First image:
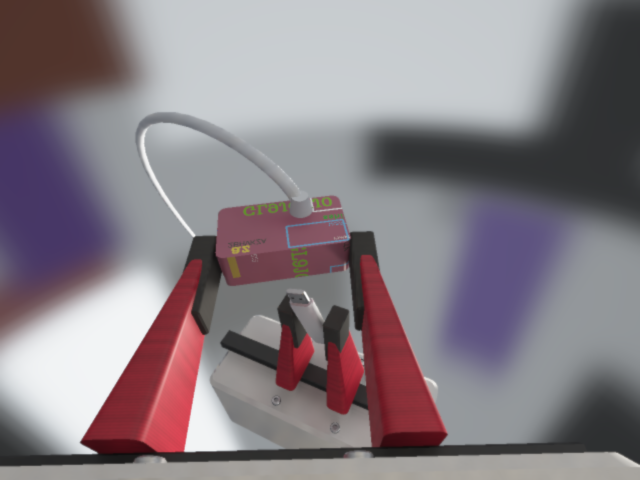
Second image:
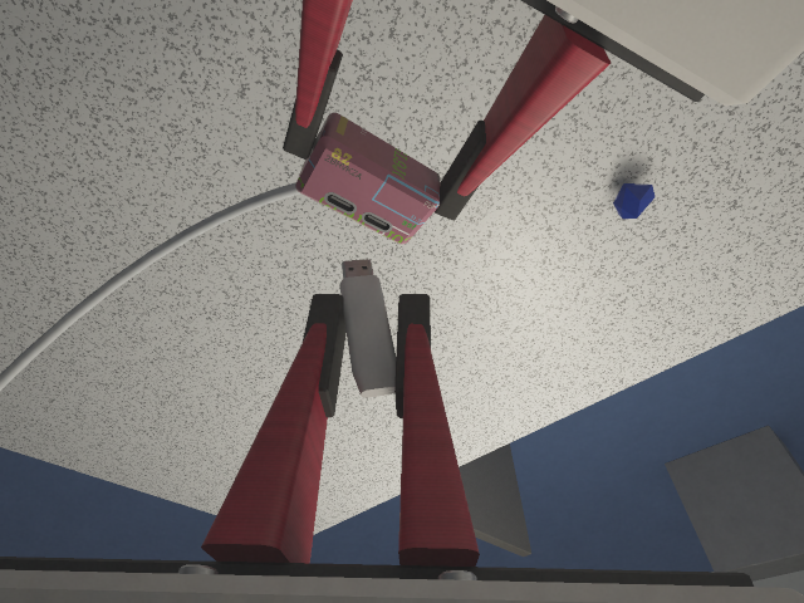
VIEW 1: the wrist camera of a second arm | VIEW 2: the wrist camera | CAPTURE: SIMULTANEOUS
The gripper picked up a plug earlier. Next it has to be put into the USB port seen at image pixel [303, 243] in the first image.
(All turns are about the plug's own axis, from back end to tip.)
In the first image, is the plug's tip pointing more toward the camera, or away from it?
toward
